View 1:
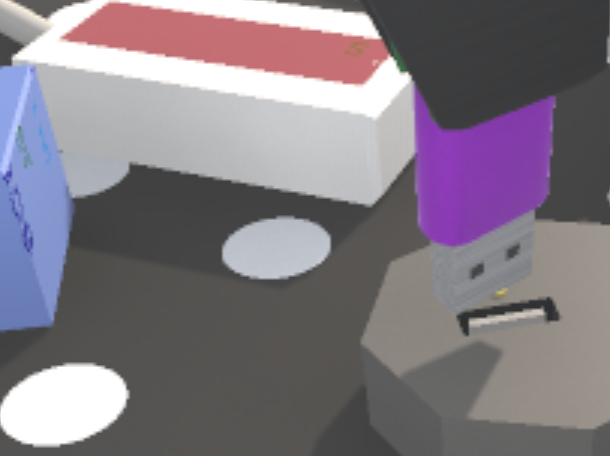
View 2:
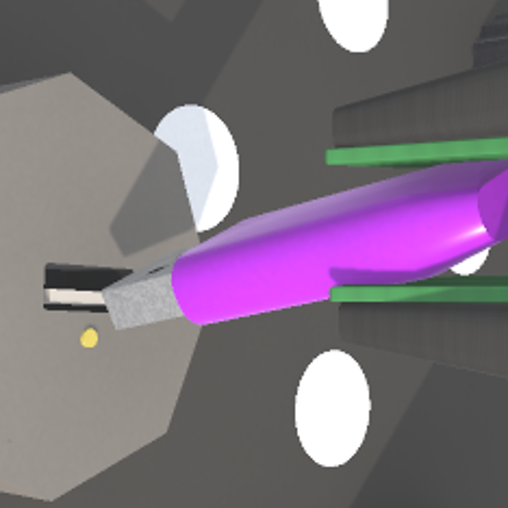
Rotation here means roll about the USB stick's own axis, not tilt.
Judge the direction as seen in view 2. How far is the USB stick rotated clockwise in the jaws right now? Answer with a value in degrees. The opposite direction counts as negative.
-19

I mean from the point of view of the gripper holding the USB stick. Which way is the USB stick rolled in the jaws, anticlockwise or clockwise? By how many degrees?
19° anticlockwise
